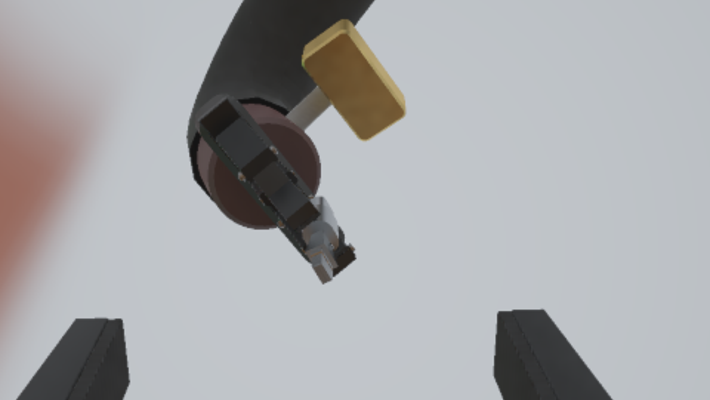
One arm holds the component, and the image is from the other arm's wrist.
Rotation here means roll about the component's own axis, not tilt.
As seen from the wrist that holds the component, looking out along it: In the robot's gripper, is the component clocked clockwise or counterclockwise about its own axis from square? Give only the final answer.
counterclockwise
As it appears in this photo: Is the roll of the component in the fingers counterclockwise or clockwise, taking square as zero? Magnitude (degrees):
clockwise, 8.4°
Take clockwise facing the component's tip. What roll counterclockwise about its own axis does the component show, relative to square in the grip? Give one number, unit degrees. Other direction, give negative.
-8.4
